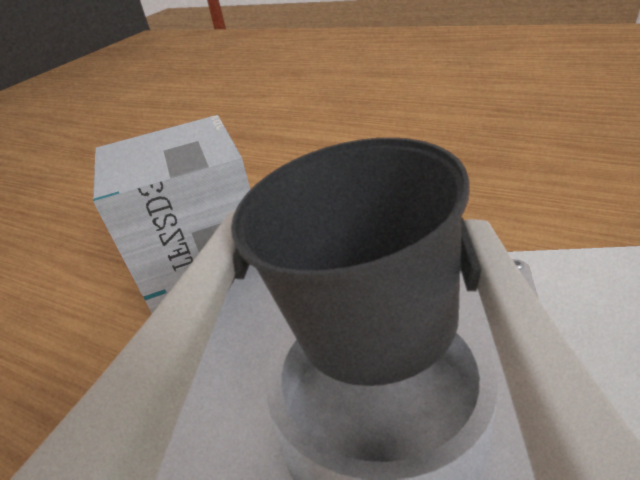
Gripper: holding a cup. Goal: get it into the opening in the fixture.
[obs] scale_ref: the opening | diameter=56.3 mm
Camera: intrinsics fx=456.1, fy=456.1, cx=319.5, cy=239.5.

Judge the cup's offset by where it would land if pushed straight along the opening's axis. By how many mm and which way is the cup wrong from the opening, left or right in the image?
0.7 mm right
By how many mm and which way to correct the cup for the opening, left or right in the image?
0.7 mm left
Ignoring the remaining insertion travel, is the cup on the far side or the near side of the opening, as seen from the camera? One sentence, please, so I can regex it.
It is on the far side.
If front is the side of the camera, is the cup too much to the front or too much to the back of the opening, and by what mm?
Too much to the back, 8.6 mm.
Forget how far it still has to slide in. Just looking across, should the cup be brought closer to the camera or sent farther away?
closer
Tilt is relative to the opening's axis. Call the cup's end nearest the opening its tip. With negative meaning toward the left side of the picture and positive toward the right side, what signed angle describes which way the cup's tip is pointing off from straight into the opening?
+7°
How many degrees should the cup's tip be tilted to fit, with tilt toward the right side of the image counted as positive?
-7°
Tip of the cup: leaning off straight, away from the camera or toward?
Away
